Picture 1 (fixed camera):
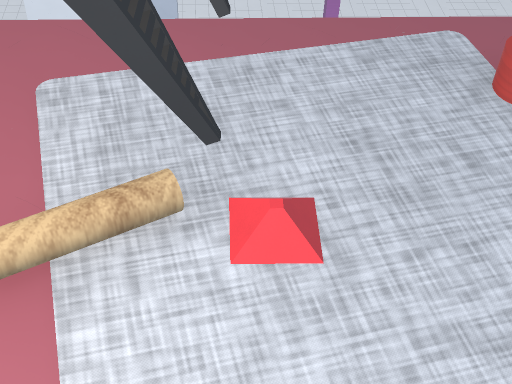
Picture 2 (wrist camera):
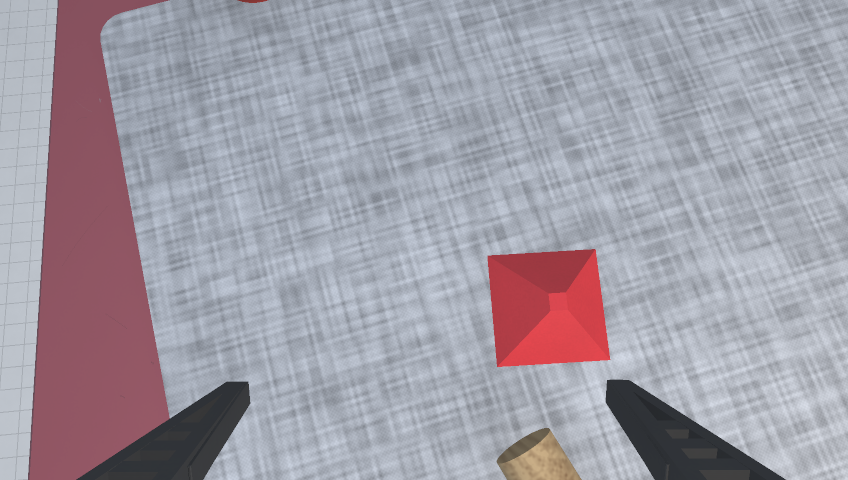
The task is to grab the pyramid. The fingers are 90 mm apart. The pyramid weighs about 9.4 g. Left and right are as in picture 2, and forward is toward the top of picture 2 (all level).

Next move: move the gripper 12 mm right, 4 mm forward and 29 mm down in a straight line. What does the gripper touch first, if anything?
Nothing
